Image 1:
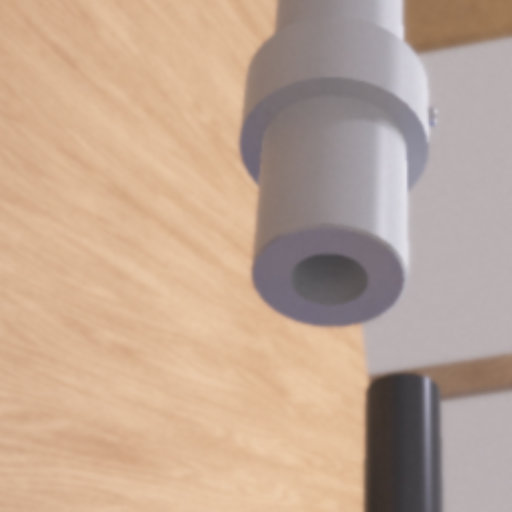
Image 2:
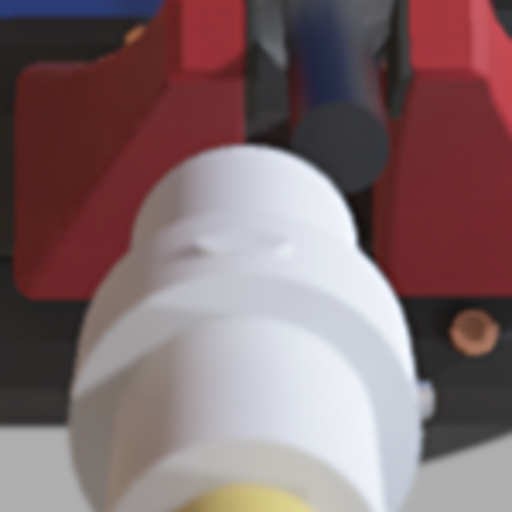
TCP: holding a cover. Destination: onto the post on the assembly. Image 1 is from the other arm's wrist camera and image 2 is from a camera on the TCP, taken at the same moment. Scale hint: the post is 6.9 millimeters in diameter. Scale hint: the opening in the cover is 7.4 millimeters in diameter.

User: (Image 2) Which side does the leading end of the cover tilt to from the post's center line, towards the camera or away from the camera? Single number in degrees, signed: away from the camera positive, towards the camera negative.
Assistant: +1
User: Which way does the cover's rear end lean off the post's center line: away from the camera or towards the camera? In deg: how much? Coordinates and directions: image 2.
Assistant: towards, 1 degree
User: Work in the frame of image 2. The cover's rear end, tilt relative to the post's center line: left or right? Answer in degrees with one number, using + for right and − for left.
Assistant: 0
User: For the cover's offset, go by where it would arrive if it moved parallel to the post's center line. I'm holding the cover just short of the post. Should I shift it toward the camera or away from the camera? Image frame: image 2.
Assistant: I should shift it toward the camera.
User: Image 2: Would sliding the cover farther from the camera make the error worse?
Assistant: Yes
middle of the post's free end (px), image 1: [402, 395]
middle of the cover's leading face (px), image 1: [329, 279]
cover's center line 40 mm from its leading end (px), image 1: [339, 17]
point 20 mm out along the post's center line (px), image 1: [402, 234]
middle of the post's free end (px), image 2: [340, 148]
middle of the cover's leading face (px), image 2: [243, 250]
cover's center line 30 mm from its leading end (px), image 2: [244, 456]
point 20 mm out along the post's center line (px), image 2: [354, 257]
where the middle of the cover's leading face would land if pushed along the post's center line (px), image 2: [242, 189]
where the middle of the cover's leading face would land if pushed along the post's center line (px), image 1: [325, 375]
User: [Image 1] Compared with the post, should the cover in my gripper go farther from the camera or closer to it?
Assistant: It should go farther from the camera.
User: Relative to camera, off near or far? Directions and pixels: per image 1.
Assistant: Near
